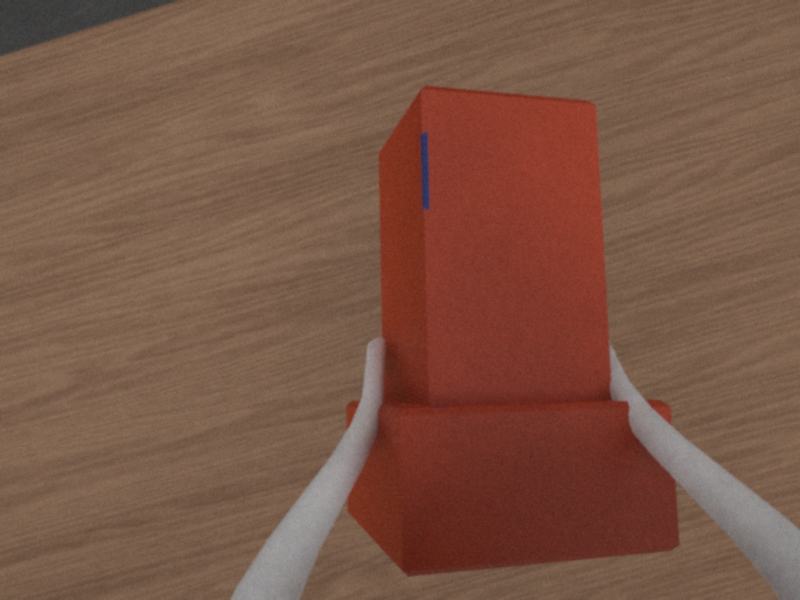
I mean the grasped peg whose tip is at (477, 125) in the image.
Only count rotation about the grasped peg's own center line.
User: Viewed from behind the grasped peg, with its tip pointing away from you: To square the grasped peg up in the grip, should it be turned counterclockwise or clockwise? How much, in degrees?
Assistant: counterclockwise, 18 degrees
